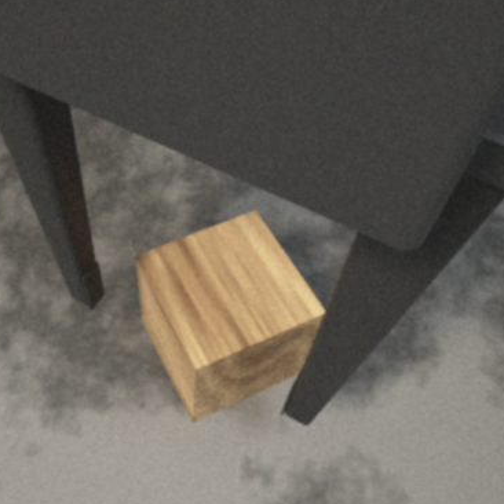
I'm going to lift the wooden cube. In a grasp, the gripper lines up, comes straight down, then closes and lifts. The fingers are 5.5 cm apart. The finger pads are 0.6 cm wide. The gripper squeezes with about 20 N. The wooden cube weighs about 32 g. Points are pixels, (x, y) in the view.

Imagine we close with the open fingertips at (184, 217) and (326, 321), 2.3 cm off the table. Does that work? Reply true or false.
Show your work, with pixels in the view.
Way in: clear.
The fingers overlap it by 1.5 cm from their tips.
They meet a corner or a slope.
That's too steep for friction to hold.
Answer: false
